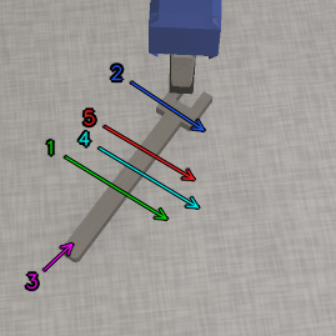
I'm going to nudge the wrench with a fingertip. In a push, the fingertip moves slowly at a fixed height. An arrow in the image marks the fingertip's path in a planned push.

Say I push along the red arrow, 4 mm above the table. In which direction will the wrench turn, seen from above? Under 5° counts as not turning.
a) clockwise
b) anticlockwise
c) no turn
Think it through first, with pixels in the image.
The push goes from (104, 126) to (193, 179).
In the image, it goes mostly right.
The center of mass is at (140, 161).
The push's line passes above the center of mass.
Pushing right, above the center of mass, turns it clockwise.
Answer: a
